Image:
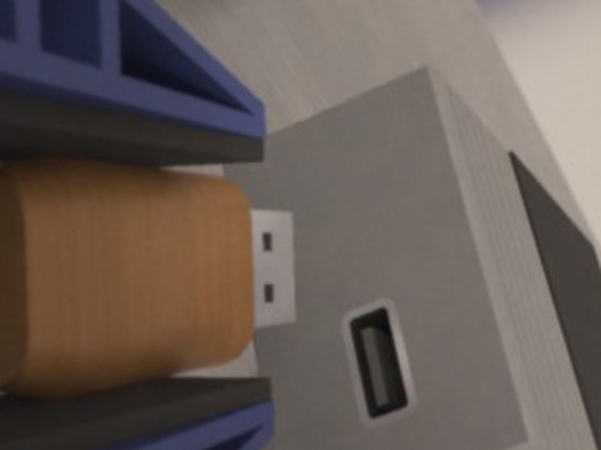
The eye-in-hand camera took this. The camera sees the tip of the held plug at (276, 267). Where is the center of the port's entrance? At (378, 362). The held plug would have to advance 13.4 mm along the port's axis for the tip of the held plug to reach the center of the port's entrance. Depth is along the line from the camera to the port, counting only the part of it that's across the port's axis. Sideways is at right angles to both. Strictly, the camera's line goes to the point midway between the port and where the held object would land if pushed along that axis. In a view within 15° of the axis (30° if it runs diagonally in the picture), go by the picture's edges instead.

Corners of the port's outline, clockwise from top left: (348, 320), (386, 305), (409, 406), (369, 420)
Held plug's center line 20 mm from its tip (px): (164, 272)
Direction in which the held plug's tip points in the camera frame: [0.26, -0.01, 0.97]
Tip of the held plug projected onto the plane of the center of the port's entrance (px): (336, 298)
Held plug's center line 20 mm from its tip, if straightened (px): (157, 204)
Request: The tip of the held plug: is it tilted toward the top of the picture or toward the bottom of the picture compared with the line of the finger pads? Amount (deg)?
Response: 0.0°
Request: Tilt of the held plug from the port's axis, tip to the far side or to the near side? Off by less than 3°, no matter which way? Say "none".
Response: Far side
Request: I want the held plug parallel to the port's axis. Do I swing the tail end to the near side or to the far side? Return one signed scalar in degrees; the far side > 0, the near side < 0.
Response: 10.8
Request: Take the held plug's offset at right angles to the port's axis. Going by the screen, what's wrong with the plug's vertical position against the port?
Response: It's high
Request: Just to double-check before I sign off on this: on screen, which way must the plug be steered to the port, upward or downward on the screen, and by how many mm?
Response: Downward, 4.5 mm
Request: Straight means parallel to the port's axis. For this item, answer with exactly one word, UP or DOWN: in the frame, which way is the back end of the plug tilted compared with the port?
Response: DOWN
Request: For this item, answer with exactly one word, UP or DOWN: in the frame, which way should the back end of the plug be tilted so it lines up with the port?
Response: UP
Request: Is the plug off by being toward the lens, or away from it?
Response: Away from the lens, 9.1 mm.
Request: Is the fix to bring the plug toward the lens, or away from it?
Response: Toward the lens, 9.1 mm.
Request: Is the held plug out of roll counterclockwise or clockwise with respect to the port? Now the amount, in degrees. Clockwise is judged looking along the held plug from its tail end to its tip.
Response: 19.8° clockwise
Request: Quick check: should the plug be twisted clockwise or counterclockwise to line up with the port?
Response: counterclockwise
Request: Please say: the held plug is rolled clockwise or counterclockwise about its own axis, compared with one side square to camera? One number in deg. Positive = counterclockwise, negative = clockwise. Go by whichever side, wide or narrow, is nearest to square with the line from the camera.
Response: -0.9
